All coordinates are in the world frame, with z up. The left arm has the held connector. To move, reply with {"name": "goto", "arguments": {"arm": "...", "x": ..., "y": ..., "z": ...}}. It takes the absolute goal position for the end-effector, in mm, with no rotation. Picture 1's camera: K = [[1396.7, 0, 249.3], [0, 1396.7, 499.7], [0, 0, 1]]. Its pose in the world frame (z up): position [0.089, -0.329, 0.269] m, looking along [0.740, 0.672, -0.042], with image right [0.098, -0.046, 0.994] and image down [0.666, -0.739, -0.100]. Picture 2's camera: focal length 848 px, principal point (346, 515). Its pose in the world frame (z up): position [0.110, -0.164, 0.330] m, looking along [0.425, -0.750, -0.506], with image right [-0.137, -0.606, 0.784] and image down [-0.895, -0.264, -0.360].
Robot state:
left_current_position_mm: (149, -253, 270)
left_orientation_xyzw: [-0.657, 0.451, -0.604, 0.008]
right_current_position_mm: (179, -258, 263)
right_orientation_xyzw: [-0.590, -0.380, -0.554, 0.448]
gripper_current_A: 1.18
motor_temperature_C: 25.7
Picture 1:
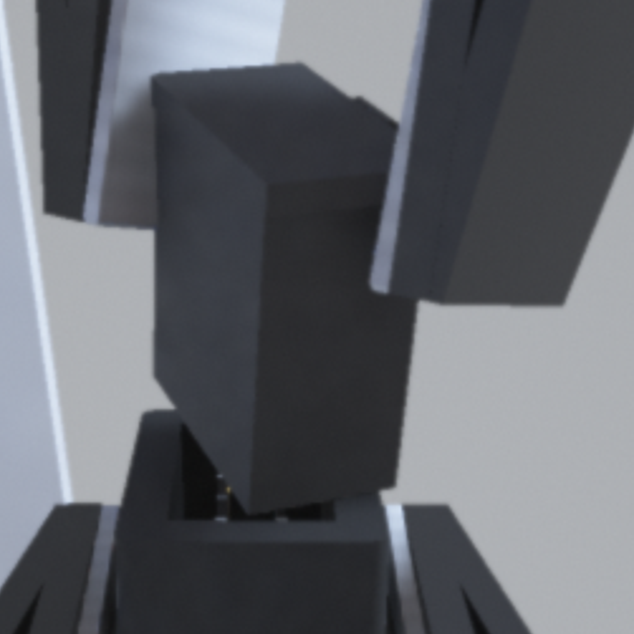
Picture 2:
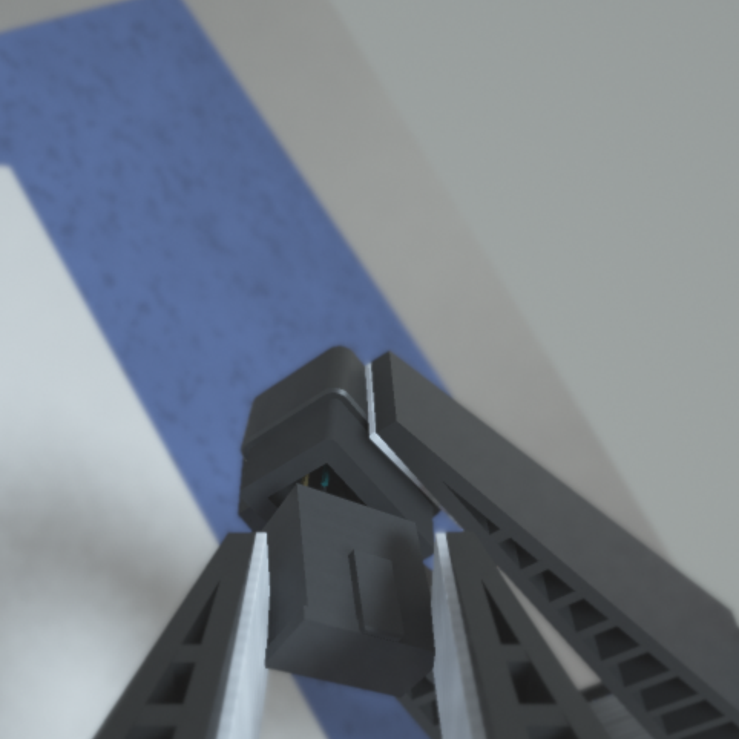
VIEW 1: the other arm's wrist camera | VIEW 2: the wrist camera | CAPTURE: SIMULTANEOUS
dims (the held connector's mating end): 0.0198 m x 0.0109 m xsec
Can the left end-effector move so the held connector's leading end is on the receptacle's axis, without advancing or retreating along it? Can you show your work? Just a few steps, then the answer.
Now at (149, -253, 270)
Move by (-1, -1, -1)
x: 149 - 1 = 148
y: -253 - 1 = -254
z: 270 - 1 = 269
=> {"name": "goto", "arguments": {"arm": "left", "x": 148, "y": -254, "z": 269}}
